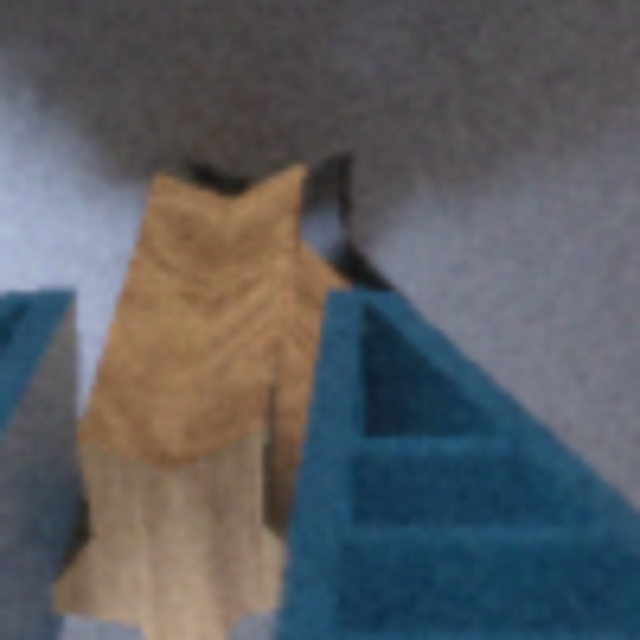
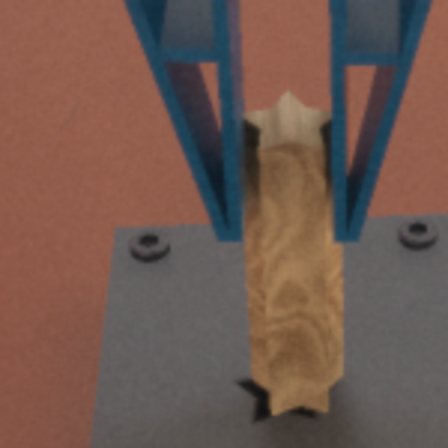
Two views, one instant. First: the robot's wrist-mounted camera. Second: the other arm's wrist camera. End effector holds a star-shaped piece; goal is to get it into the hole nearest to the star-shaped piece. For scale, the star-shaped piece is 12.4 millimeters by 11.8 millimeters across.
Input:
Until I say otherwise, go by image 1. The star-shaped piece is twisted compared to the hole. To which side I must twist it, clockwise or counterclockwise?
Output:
Clockwise
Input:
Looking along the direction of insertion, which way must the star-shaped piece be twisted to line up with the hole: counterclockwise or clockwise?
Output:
clockwise
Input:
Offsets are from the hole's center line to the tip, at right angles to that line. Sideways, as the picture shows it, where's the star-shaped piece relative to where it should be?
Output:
Too far left
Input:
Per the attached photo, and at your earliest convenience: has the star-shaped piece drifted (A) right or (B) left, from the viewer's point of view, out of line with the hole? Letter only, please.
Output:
B
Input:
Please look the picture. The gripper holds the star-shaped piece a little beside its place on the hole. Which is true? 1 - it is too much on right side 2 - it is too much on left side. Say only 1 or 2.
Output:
2
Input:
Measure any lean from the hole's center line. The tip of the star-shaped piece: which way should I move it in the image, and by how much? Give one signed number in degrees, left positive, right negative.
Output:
3°
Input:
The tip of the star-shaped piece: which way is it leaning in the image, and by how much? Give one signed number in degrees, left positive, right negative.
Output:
-3°
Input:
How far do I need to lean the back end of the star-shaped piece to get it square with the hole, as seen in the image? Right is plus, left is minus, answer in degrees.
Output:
3°
